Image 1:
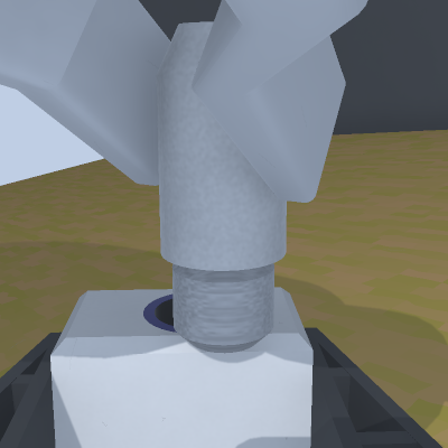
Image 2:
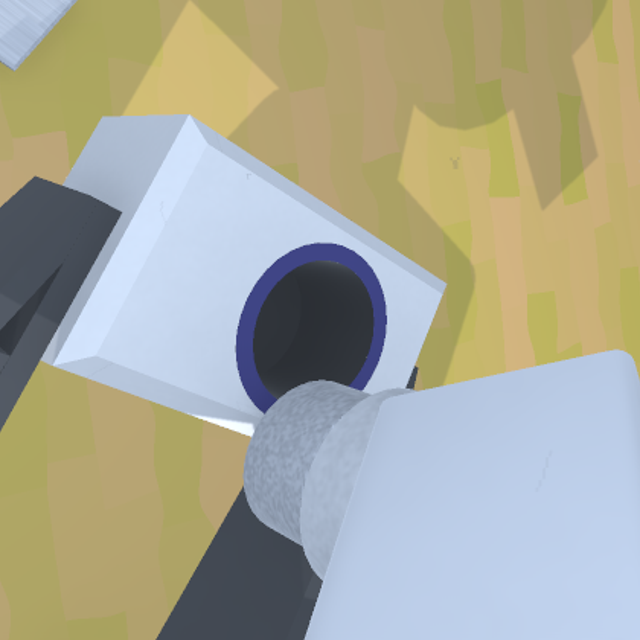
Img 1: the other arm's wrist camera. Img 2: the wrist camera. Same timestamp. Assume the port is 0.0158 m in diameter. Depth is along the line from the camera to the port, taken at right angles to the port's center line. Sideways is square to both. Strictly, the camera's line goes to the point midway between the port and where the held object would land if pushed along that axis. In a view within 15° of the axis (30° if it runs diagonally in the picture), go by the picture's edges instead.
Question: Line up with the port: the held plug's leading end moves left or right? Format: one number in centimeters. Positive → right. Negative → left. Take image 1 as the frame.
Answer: -0.38

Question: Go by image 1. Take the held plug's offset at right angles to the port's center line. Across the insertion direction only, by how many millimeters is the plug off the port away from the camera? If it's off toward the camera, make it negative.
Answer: -11.6 mm

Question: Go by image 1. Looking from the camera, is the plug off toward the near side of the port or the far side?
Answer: Near side

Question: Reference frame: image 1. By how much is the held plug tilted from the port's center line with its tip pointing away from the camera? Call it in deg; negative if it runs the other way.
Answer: 0
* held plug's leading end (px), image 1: (223, 337)
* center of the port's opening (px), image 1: (200, 310)
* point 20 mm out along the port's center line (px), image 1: (199, 197)
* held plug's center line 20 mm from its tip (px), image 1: (223, 212)
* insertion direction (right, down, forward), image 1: [0.00, 0.98, 0.19]
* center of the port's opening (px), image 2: (317, 333)
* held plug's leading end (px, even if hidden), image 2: (296, 449)
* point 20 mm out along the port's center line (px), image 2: (450, 368)
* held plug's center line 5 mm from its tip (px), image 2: (325, 462)
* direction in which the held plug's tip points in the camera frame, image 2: [-0.74, -0.06, 0.67]
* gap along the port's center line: 0.02 cm
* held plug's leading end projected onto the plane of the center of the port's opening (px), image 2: (295, 448)
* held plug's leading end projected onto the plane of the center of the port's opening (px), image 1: (223, 338)
